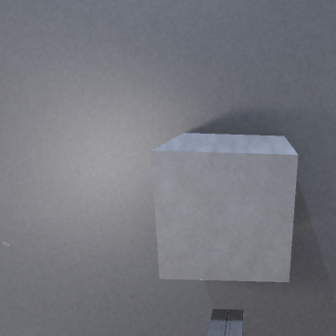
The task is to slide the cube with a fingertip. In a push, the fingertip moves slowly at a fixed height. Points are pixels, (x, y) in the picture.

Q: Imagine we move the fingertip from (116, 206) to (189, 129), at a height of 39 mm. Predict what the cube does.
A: It slides, and turns clockwise by about 30° (seen from above).
